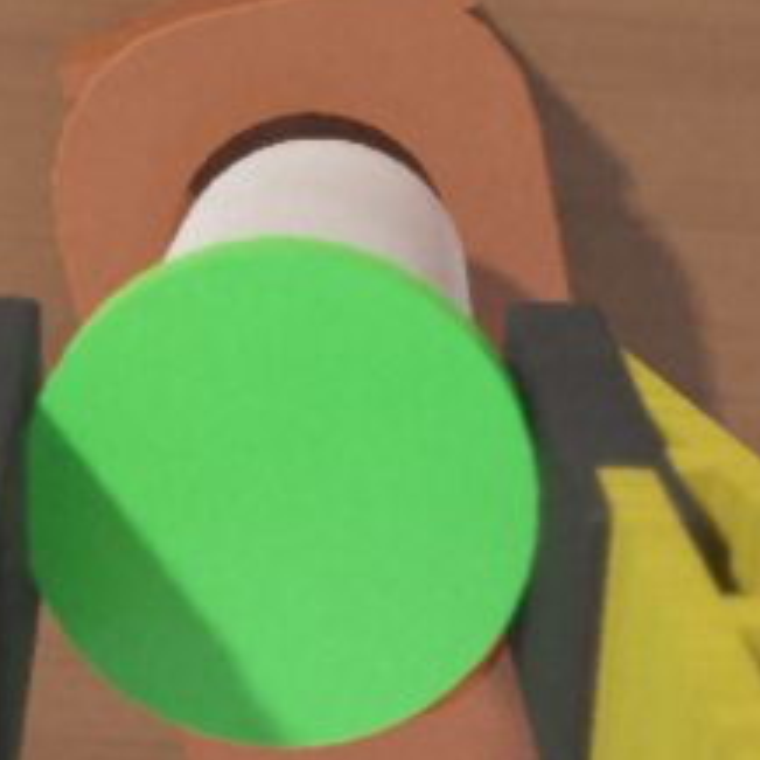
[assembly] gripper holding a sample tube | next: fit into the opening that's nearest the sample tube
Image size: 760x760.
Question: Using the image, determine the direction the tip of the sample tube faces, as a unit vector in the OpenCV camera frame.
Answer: [0.08, -0.26, 0.96]
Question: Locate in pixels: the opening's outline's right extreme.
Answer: (450, 252)
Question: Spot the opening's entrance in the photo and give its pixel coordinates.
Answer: (310, 253)
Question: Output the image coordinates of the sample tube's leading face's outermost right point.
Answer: (451, 285)
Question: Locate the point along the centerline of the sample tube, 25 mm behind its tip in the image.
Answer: (305, 350)
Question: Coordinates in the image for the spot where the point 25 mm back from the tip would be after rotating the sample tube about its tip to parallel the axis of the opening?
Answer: (338, 348)
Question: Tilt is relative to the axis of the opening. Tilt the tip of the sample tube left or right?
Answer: Left
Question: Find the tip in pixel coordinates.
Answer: (318, 283)
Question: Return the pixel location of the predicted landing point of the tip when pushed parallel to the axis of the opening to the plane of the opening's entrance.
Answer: (309, 252)
